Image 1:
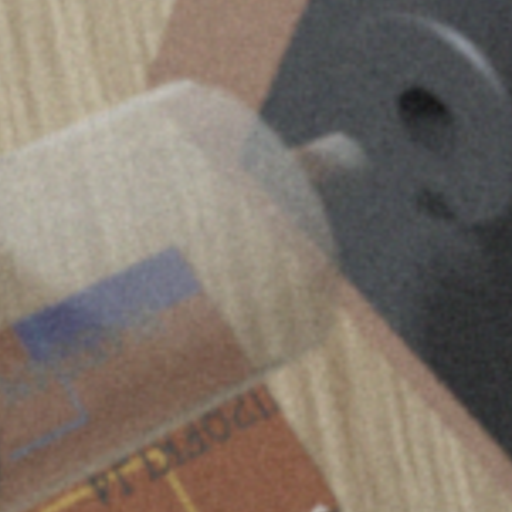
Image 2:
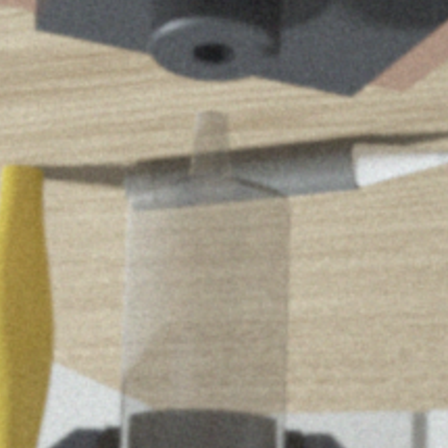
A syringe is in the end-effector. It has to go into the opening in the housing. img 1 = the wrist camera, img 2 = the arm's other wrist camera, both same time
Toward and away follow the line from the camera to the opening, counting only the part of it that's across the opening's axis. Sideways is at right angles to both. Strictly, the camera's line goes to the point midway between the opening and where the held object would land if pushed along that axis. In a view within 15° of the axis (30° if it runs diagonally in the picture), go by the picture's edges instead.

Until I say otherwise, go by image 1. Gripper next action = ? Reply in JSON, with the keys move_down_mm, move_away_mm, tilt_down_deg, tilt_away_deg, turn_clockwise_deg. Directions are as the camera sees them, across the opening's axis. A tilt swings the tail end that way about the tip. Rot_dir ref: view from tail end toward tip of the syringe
{"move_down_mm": -0.1, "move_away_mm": 0.1, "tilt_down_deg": 0, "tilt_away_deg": 0, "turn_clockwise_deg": 0}
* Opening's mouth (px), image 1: [426, 121]
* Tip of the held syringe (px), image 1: [348, 161]
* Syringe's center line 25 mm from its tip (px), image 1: [79, 292]
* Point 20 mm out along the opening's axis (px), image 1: [226, 218]
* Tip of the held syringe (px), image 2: [212, 116]
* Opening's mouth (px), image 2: [214, 53]
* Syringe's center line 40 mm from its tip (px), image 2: [202, 432]
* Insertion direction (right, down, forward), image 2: [0.03, -0.99, 0.10]
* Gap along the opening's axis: 8.3 mm
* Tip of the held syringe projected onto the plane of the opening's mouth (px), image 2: [214, 53]
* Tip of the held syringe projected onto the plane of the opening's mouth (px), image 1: [428, 122]
